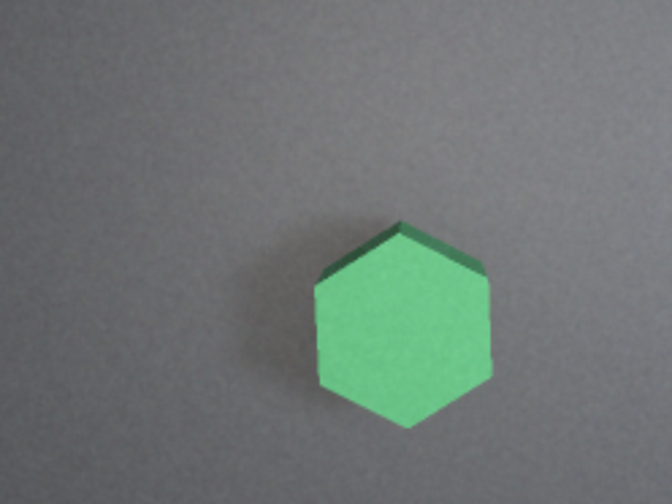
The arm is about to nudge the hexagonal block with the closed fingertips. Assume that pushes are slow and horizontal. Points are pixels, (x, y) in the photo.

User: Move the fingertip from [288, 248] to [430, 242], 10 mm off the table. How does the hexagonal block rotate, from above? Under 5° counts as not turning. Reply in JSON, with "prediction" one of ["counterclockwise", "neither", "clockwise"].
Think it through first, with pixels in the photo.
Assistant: In the photo, it goes mostly right.
The center of mass is at [404, 320].
The push's line passes above the center of mass.
Pushing right, above the center of mass, turns it clockwise.
Answer: {"prediction": "clockwise"}
